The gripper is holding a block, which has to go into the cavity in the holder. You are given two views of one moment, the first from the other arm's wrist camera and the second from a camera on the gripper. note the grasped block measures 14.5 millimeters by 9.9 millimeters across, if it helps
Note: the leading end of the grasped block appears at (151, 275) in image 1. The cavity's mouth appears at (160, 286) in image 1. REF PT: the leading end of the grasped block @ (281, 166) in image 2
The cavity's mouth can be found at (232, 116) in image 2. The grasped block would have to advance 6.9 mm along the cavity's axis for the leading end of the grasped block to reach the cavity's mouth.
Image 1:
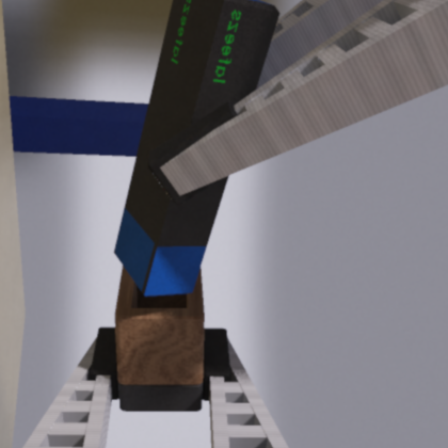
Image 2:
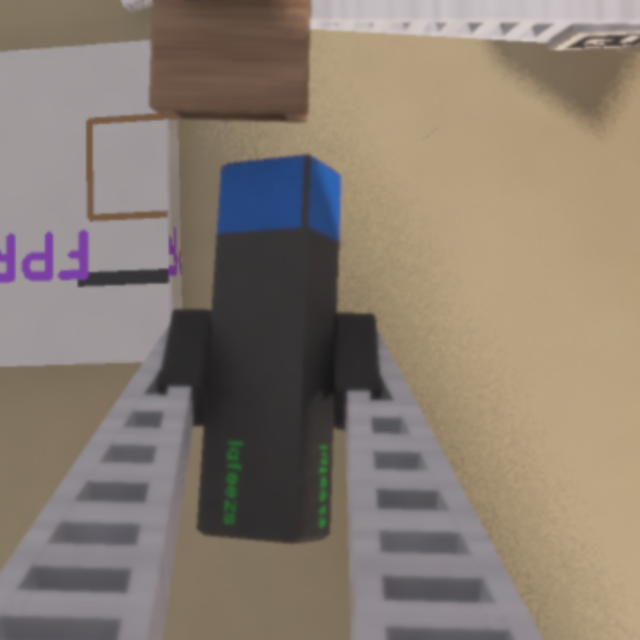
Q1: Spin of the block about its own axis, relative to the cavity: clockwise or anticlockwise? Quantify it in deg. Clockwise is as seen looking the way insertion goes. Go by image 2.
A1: anticlockwise, 27.2°

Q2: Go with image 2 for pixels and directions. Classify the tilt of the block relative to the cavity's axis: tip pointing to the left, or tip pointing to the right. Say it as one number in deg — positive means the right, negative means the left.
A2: 1.6

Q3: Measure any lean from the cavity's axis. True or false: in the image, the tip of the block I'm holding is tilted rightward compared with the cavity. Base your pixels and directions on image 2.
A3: True

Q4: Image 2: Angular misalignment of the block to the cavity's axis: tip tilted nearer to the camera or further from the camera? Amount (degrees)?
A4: further, 14.2°

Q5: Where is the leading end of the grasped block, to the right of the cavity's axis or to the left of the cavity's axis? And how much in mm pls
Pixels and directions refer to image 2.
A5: right, 7 mm

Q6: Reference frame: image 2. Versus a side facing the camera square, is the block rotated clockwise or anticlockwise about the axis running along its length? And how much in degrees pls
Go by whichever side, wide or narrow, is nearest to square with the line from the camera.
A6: anticlockwise, 29.0°

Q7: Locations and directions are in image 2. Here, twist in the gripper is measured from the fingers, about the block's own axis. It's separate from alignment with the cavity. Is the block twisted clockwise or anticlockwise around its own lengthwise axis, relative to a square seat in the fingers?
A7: anticlockwise

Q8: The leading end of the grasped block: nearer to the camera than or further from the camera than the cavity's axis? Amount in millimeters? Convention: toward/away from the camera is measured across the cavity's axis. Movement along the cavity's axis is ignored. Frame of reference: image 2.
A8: further, 1 mm
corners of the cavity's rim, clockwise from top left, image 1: (135, 267), (187, 267), (188, 308), (131, 308)
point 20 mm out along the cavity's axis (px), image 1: (159, 195)
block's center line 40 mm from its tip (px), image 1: (209, 61)
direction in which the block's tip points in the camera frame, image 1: [-0.24, 0.86, 0.44]
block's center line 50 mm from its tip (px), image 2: (263, 534)
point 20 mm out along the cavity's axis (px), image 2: (228, 256)
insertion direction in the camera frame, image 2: [0.03, -1.00, 0.03]
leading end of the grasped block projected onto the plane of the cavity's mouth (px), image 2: (283, 118)
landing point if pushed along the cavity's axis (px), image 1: (151, 306)

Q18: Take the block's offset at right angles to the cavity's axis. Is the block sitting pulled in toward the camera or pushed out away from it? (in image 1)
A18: Pulled in toward the camera, 7 mm.

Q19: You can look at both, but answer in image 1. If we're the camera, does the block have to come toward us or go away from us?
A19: away from us

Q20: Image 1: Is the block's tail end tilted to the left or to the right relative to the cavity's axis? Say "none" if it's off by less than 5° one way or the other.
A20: right

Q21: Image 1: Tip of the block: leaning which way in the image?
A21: Left
